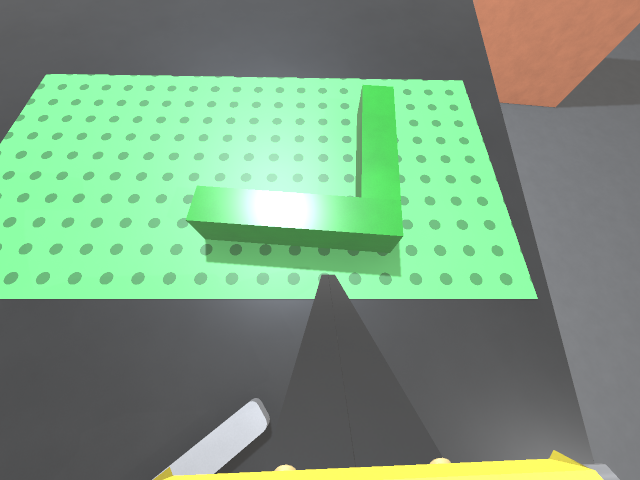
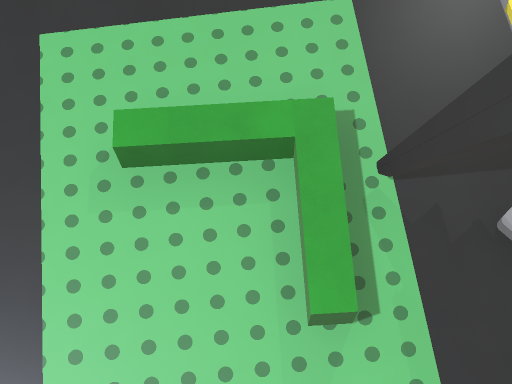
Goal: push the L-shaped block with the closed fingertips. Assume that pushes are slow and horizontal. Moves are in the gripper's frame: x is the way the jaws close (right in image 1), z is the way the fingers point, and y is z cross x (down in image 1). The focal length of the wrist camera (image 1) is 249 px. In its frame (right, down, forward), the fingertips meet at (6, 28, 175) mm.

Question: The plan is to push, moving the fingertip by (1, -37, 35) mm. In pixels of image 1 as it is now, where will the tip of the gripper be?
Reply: (326, 216)

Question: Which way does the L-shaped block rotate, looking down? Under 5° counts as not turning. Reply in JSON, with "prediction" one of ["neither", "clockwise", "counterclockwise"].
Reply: {"prediction": "neither"}
